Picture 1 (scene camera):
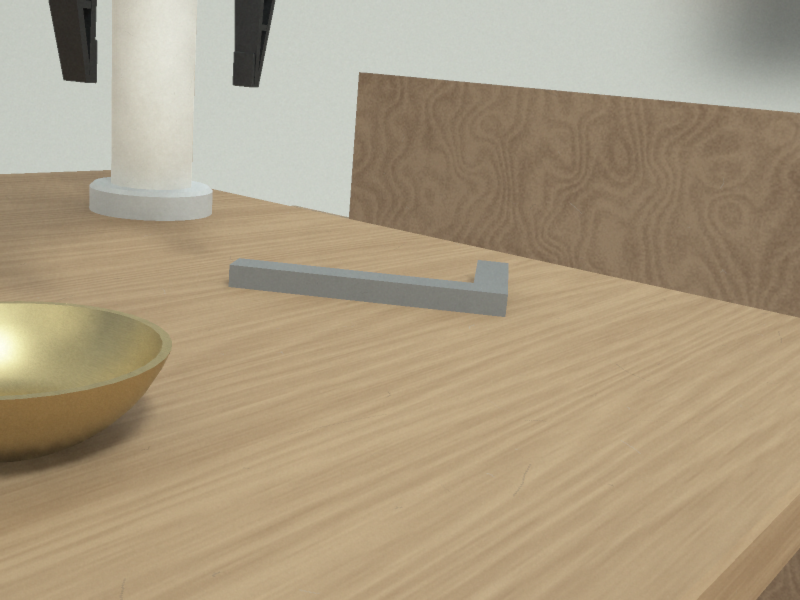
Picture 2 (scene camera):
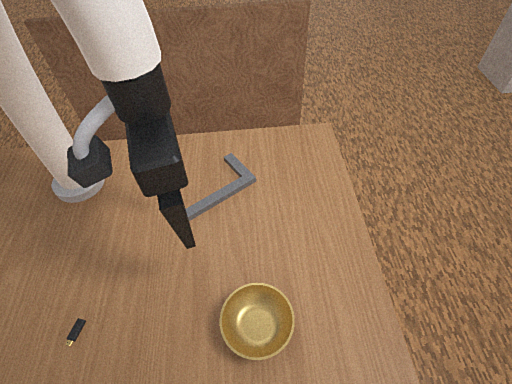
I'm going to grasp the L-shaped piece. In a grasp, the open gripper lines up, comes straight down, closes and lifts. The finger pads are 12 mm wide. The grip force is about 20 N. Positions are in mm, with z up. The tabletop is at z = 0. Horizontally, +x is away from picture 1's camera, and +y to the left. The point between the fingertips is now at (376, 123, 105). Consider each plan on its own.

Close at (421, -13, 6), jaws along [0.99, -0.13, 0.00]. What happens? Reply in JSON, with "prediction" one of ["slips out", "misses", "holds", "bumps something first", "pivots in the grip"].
{"prediction": "holds"}

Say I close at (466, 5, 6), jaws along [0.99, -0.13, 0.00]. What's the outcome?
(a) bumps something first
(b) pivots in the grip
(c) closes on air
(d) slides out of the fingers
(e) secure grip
e

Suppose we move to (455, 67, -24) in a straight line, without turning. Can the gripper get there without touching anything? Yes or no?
No

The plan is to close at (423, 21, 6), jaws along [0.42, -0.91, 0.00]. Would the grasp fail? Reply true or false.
true

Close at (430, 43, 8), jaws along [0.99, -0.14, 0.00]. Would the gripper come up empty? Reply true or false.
false
